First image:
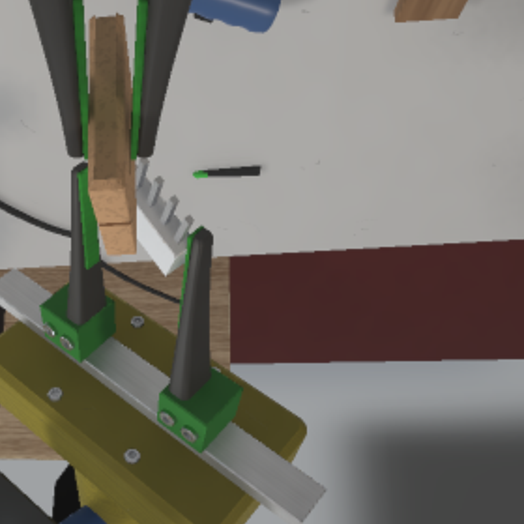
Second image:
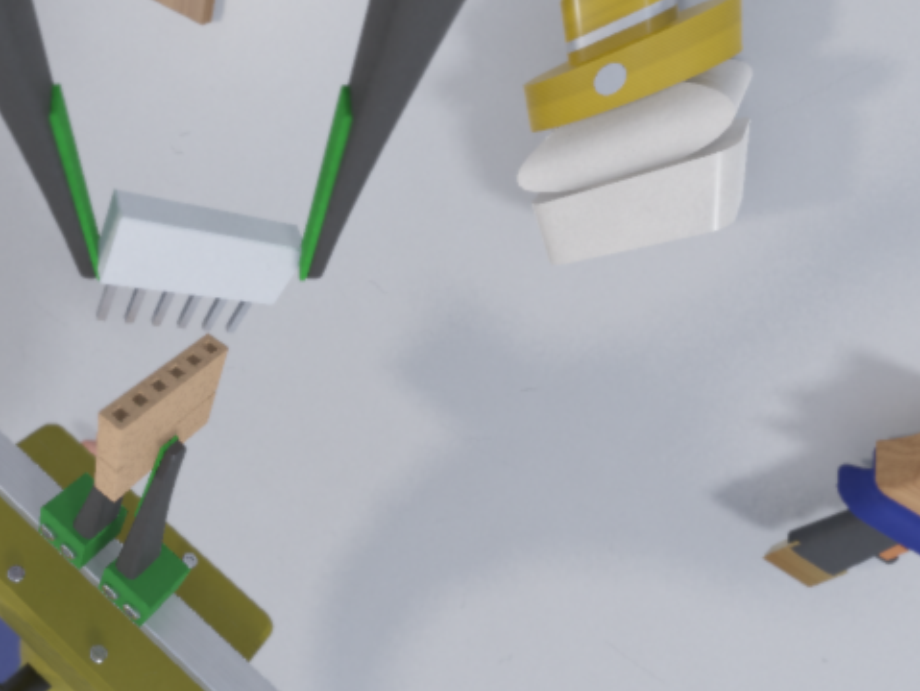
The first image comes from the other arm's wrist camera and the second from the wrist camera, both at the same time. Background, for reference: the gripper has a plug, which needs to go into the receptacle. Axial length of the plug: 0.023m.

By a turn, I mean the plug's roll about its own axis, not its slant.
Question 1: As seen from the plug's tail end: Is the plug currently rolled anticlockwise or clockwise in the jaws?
anticlockwise
